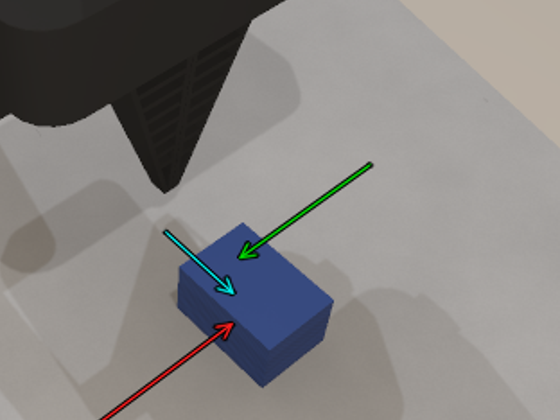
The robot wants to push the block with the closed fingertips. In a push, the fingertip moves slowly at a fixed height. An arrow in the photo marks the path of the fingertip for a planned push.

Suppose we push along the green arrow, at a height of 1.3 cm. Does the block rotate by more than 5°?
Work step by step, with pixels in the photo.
The push goes from [370, 165] to [240, 257].
In the photo, it goes mostly left.
The center of mass is at [252, 304]. Projected to the push's height, it's at [253, 295].
The push's line passes above the center of mass.
Pushing left, above the center of mass, turns it counterclockwise.
Answer: Yes
